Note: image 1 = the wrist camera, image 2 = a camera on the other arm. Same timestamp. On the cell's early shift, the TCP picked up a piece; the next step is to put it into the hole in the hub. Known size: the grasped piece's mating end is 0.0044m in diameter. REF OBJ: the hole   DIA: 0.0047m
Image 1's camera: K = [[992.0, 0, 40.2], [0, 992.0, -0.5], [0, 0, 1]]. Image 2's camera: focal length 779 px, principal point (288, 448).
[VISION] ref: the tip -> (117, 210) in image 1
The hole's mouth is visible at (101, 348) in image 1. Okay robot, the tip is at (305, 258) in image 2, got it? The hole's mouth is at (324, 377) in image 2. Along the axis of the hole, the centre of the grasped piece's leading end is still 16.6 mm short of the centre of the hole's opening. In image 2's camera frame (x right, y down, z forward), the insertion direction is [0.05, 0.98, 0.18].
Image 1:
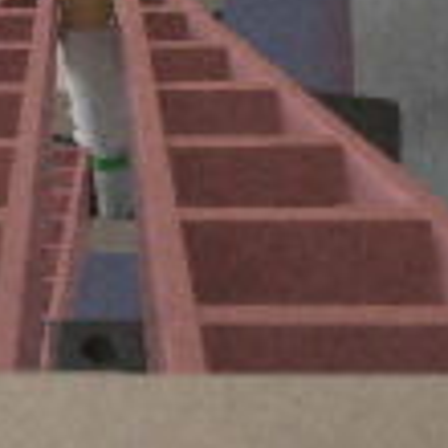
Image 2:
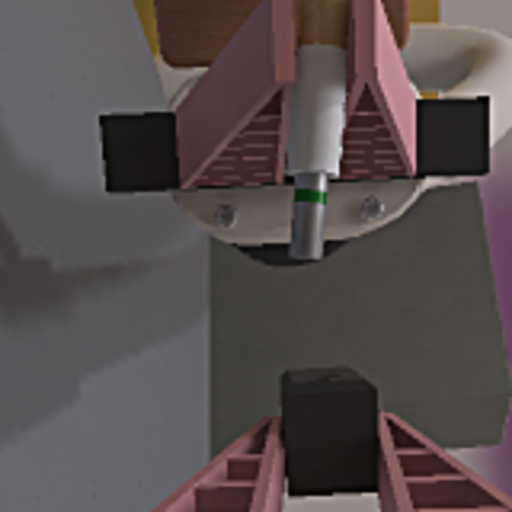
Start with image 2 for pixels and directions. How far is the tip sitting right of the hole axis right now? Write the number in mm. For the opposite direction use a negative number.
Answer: -2

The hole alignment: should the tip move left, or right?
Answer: Right

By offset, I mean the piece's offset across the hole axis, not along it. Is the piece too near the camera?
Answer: Yes

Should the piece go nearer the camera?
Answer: No

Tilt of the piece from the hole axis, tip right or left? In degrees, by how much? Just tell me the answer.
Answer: 7° left

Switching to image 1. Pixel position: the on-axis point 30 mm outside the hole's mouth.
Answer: (98, 139)

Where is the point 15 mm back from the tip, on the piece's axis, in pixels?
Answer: (101, 103)

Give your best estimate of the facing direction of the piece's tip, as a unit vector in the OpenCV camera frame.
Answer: [0.16, 0.92, 0.35]

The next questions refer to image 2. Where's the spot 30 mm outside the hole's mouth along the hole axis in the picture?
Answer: (315, 161)

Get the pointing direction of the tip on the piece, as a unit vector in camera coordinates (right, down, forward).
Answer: [-0.08, 0.98, 0.18]

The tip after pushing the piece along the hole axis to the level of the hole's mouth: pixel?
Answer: (311, 381)

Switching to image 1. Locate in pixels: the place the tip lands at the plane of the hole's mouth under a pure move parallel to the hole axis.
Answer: (117, 318)
